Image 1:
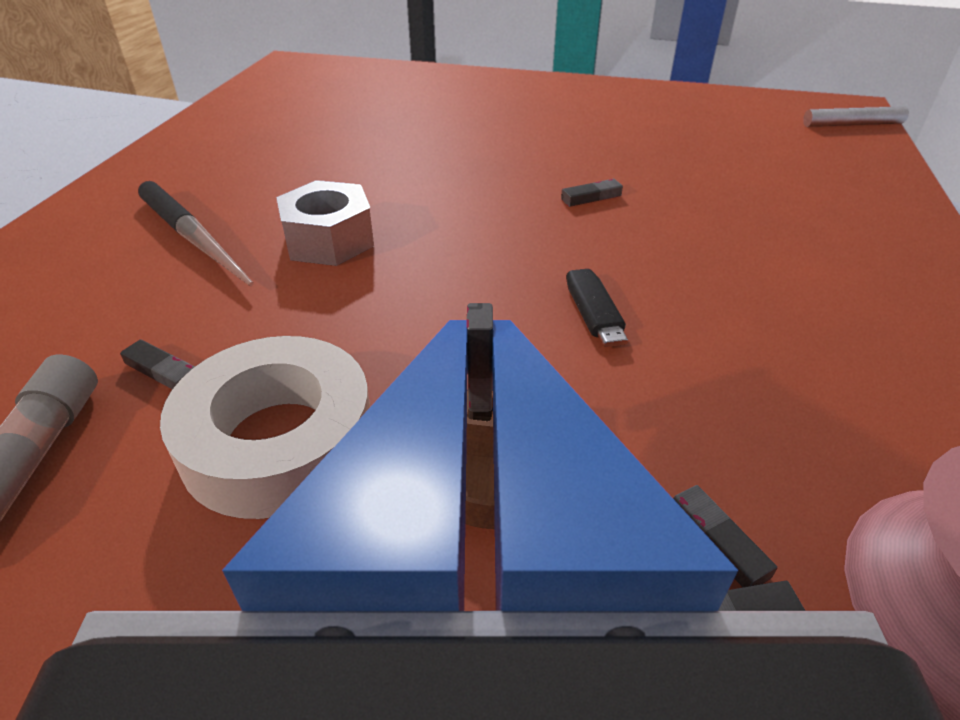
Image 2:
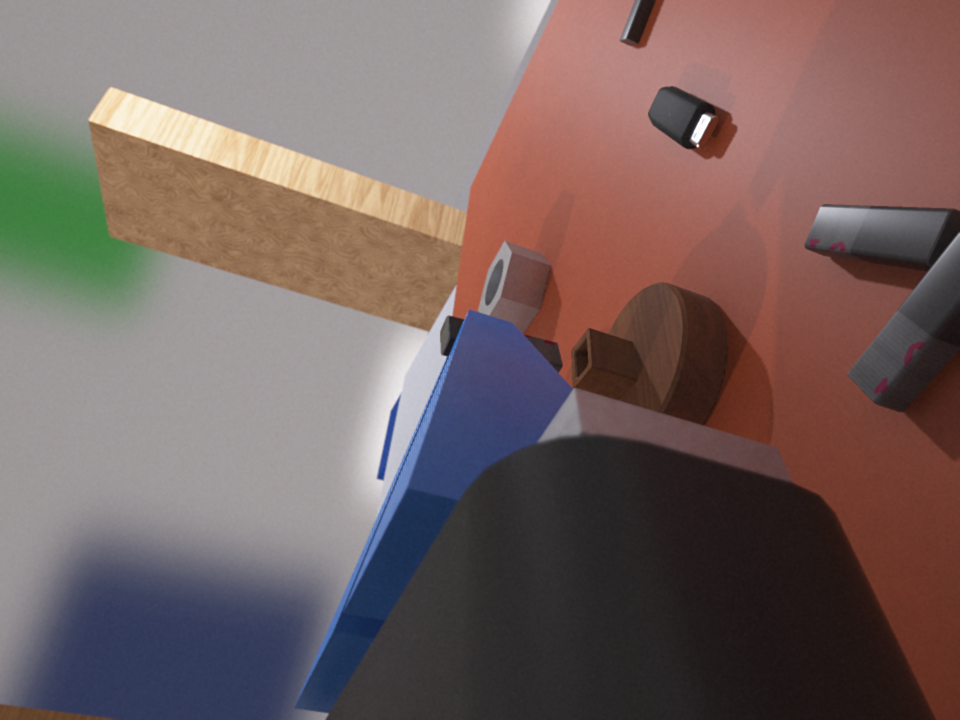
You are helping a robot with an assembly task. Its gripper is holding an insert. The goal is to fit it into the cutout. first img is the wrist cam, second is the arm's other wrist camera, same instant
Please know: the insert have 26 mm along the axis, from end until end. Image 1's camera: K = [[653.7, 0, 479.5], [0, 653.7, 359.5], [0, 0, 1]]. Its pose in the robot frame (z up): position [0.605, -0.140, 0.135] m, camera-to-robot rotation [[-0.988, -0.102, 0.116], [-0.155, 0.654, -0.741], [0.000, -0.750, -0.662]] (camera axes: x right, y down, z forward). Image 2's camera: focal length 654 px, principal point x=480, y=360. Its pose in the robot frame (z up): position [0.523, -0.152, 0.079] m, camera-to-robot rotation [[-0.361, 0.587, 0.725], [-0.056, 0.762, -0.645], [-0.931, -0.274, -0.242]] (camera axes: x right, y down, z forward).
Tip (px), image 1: x=480, y=398
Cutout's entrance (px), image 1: x=481, y=407
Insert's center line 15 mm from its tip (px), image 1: x=480, y=352
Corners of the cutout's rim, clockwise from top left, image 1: x=473, y=394, x=495, y=396, x=490, y=420, x=467, y=418
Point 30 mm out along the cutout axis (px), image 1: x=482, y=307
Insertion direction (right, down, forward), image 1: [0.00, 0.75, 0.66]
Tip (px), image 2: x=555, y=361
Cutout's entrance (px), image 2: x=581, y=357
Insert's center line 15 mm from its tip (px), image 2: x=492, y=346
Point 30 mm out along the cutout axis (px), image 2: x=455, y=319
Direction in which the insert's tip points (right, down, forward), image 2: [0.93, 0.22, 0.30]
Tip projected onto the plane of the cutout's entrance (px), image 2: x=582, y=369
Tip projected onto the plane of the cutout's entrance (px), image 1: x=480, y=418

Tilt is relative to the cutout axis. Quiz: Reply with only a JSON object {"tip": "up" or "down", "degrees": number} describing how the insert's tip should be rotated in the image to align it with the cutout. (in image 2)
{"tip": "down", "degrees": 2.9}

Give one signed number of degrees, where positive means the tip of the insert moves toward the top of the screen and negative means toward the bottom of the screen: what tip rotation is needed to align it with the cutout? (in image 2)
-2.9

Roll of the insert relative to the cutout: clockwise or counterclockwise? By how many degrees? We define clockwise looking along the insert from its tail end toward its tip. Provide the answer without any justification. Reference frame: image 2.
8.9° counterclockwise

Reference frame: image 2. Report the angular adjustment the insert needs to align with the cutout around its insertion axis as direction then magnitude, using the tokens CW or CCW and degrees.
CW 8.9

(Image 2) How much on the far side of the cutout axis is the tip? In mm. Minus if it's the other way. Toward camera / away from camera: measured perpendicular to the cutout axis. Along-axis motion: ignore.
-3

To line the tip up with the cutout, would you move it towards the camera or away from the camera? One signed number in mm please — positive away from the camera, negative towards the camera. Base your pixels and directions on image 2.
3

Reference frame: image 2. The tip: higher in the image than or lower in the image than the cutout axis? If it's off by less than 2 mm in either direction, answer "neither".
Lower

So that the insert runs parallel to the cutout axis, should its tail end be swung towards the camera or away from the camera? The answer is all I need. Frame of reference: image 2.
Away

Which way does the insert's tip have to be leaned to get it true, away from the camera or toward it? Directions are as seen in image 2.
Toward

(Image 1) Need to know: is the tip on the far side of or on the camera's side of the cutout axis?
Camera's side
